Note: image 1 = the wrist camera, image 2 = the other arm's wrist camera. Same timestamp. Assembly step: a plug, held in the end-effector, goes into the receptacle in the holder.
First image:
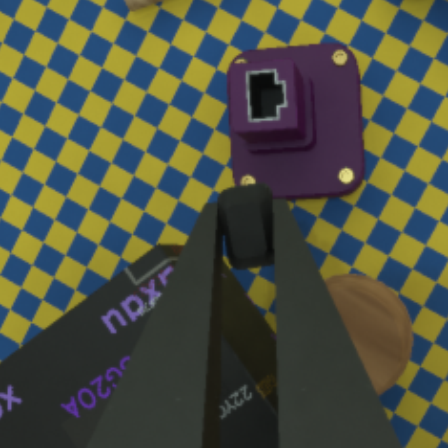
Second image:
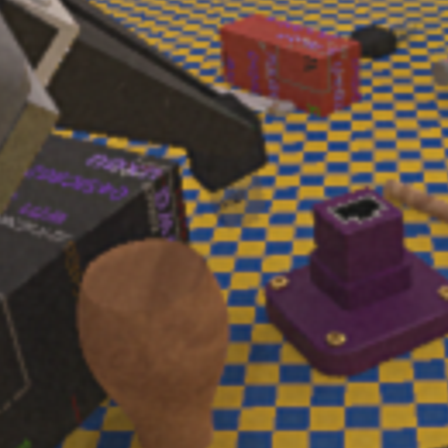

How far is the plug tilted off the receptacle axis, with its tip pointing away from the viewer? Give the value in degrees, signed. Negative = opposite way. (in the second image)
12
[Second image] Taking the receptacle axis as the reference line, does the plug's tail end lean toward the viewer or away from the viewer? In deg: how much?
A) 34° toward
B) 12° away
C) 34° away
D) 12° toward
D
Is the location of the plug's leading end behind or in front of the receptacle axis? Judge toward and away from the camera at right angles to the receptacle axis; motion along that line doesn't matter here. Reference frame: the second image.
in front
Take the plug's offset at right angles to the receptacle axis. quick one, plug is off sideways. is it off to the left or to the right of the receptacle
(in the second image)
to the left
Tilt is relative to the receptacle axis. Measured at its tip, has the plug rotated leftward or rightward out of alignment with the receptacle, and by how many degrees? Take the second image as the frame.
Rightward, 4°
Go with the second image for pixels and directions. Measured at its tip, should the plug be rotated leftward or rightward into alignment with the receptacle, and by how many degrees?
Leftward, 4°
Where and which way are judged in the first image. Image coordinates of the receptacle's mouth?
(262, 95)
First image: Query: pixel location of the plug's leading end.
(256, 216)
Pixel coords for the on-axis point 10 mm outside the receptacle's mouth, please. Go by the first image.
(254, 85)
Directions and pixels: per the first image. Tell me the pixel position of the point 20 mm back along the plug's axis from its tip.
(251, 224)
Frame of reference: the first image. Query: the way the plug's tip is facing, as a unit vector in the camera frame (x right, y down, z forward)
[-0.07, -0.19, 0.98]
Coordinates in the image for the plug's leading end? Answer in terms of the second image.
(240, 213)
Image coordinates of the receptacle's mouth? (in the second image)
(357, 208)
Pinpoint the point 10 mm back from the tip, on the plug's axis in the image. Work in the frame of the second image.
(233, 184)
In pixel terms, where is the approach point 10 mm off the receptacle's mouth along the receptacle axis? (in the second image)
(356, 176)
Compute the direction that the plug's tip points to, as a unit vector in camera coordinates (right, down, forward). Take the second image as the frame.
[0.05, 0.75, 0.66]
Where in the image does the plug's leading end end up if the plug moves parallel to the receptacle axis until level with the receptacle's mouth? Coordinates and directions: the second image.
(243, 243)
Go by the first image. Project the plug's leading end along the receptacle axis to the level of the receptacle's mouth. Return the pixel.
(264, 218)
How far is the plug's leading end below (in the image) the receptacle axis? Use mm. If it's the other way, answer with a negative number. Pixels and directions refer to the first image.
33.7
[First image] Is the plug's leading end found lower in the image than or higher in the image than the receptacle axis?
lower
